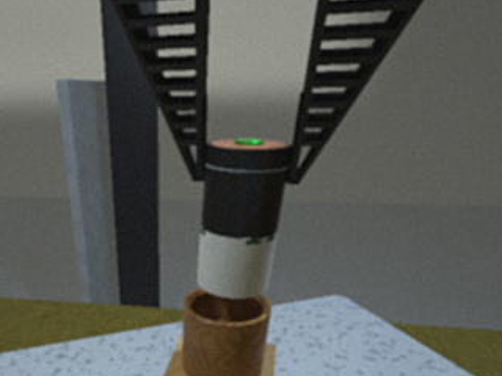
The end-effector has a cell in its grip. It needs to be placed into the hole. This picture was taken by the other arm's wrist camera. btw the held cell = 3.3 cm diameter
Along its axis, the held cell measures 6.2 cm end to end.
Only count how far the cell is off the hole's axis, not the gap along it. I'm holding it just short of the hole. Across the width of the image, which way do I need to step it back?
To the left.
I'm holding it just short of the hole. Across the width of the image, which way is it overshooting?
To the right.
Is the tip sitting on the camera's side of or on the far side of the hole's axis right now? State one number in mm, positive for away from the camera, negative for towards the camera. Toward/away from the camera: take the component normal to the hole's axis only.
1.8
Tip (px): (231, 283)
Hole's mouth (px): (226, 302)
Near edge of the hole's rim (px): (225, 320)
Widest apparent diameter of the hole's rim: 72 px
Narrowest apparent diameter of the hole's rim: 33 px
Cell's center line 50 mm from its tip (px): (245, 172)
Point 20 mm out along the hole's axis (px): (230, 264)
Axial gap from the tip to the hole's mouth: 9.7 mm
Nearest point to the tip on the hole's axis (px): (228, 284)
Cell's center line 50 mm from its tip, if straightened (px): (242, 172)
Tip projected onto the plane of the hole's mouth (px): (230, 301)
